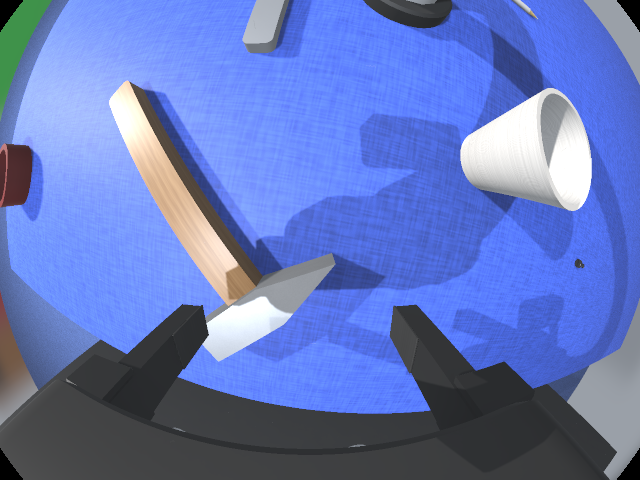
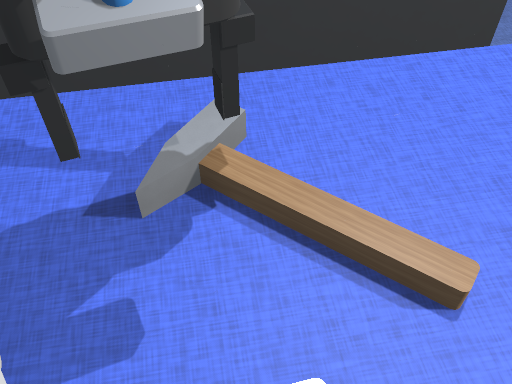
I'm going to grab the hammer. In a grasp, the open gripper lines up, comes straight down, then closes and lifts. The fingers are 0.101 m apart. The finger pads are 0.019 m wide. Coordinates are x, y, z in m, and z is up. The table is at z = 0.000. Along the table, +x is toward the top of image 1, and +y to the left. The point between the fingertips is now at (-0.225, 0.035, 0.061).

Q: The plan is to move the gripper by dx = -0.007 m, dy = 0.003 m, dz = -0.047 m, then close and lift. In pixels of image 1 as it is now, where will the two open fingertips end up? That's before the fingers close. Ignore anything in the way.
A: (228, 298) and (366, 298)

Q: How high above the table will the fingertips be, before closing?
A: 0.013 m

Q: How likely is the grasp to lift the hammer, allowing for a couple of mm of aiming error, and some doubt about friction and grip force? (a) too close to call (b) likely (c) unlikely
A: c
